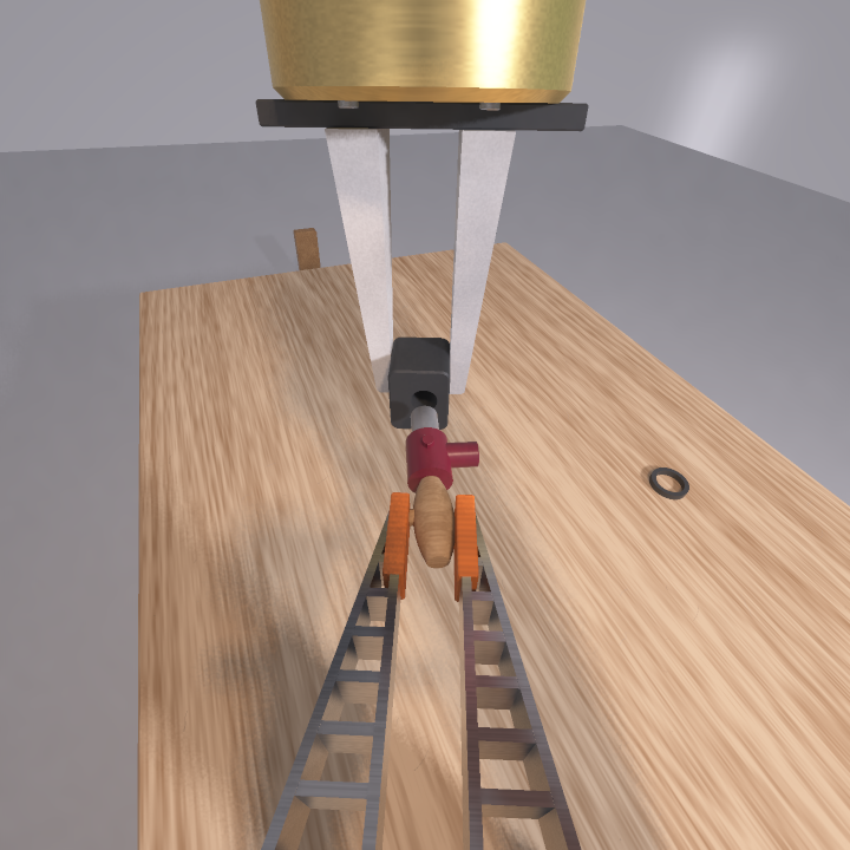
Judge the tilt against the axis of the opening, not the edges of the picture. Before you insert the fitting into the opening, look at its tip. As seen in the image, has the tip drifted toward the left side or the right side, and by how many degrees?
The left side, 6 degrees
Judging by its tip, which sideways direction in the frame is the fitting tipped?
Left
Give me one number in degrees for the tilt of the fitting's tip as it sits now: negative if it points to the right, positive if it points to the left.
+6°
